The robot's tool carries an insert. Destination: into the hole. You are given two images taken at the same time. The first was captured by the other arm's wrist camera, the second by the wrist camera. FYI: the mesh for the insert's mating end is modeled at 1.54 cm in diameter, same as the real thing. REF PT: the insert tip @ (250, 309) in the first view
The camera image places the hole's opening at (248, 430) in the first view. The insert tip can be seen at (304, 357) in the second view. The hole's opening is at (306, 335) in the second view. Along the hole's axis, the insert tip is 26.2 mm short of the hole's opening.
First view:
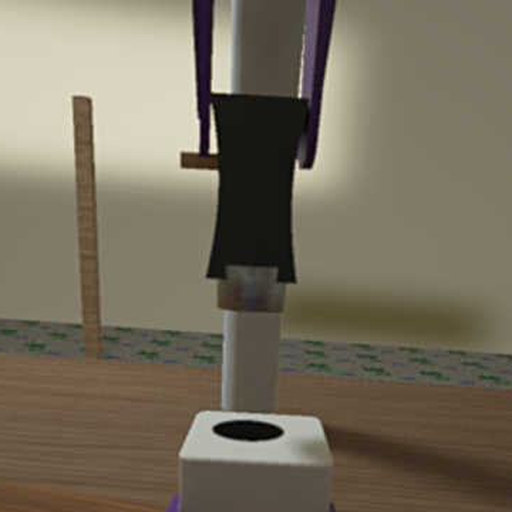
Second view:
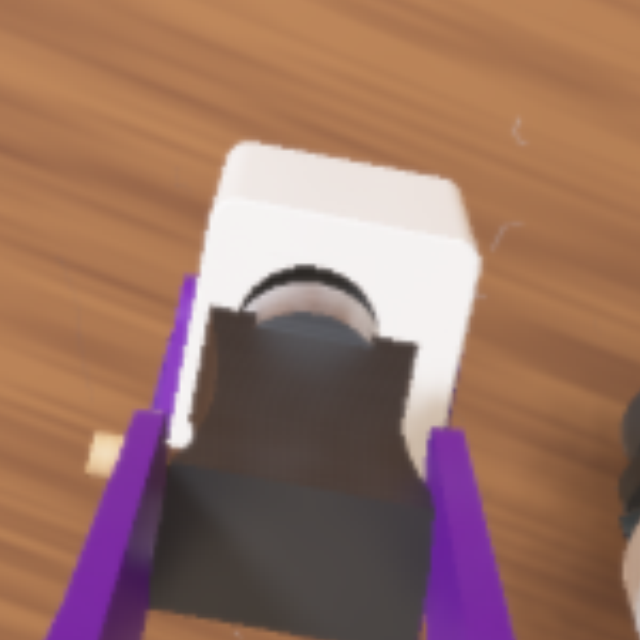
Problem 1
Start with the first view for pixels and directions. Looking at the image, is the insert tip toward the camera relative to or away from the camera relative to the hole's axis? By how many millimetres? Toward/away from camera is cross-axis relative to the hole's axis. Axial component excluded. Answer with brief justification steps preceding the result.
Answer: The first view: leading end at (250, 309), hole at (248, 430)
The second view: leading end at (304, 357), hole at (306, 335)
Let g be the gap along the axis, d the offset away from the first view's camera, and s the offset to the right in the first view
s ≈ -0.8 mm
In the first view it looks 27.1 mm out along the axis: 0.95 g + 0.3 d = 27.1
In the second view it looks 2.1 mm out along the axis: 0.33 g - 0.94 d + 0.1 s = 2.1
Solving: g = 26.3 mm, d = 6.9 mm
So: Away, 6.9 mm

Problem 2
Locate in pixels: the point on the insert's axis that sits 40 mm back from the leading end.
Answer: (259, 113)

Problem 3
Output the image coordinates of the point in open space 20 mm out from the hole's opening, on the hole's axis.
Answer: (252, 342)

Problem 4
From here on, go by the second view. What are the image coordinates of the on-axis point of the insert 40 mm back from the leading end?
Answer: (293, 547)

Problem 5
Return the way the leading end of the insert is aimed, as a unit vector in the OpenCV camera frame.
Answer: [0.01, -0.21, 0.98]

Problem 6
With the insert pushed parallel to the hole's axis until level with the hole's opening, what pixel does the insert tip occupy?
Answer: (309, 275)

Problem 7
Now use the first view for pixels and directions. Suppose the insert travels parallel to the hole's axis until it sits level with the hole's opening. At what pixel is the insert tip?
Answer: (245, 421)

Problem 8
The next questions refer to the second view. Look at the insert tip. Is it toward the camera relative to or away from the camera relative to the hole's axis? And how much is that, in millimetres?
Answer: Toward, 7.0 mm

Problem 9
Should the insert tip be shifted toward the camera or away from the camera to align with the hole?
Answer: Away
